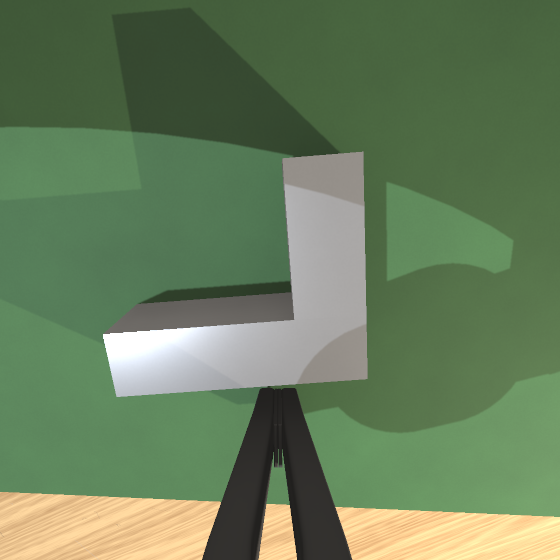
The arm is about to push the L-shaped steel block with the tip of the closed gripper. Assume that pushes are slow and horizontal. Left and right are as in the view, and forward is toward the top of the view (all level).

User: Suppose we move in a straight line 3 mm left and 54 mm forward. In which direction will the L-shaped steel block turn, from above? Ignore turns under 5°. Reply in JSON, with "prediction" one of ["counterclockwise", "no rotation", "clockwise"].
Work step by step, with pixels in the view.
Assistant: The push goes from [278, 407] to [271, 299].
In the view, it goes mostly up.
The center of mass is at [269, 301]. Projected to the push's height, it's at [270, 294].
The push's line passes through the center of mass.
Pushing up, through the center of mass, slides it with almost no turn.
Answer: {"prediction": "no rotation"}

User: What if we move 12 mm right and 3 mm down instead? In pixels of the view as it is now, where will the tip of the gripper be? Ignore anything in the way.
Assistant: [302, 404]
